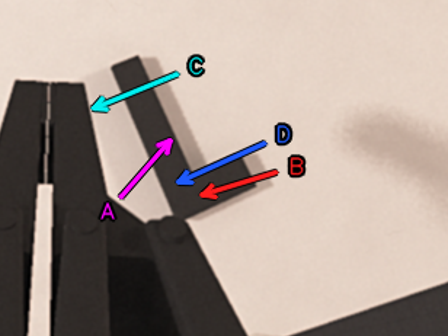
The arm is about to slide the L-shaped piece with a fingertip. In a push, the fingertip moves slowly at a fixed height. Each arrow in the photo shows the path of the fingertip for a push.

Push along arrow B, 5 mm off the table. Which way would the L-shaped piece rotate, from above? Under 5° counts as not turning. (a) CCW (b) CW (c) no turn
b
